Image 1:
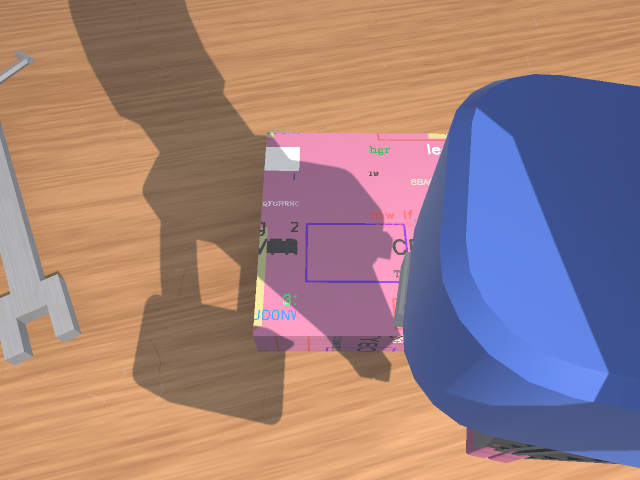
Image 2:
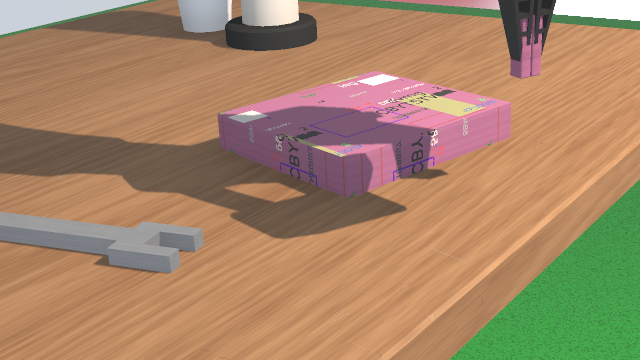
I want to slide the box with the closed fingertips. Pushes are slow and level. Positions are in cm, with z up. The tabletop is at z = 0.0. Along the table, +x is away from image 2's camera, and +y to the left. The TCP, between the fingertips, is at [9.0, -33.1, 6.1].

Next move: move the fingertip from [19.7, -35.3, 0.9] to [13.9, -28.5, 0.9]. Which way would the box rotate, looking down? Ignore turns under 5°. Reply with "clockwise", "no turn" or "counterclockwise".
clockwise
